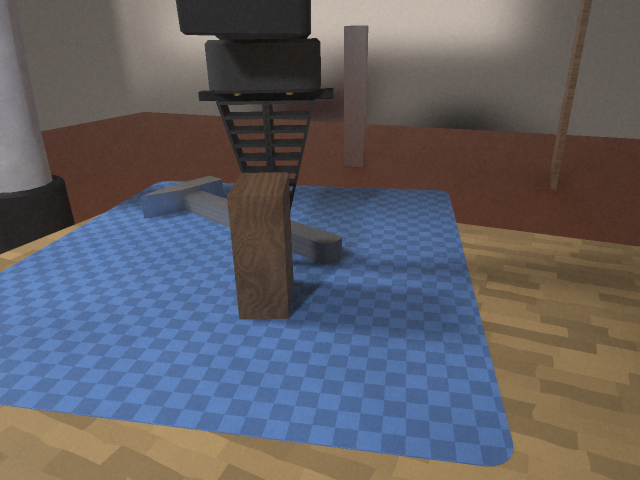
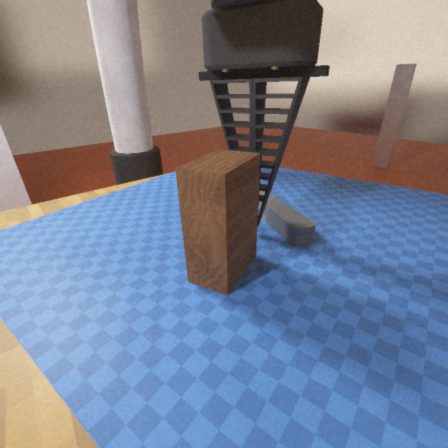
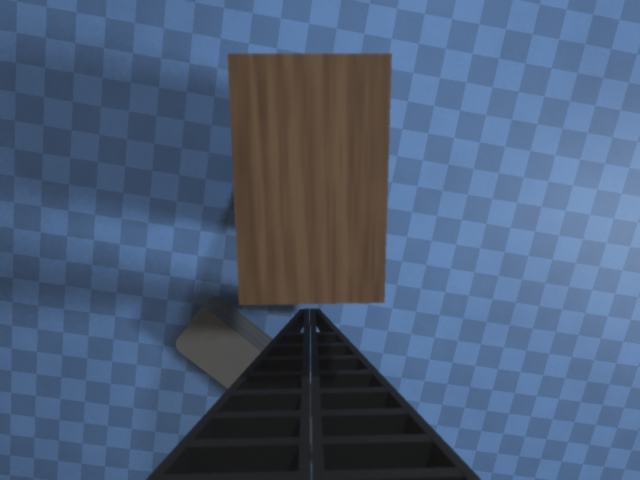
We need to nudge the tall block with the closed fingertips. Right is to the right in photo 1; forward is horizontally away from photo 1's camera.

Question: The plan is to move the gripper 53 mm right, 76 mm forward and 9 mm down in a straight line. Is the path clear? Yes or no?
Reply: No
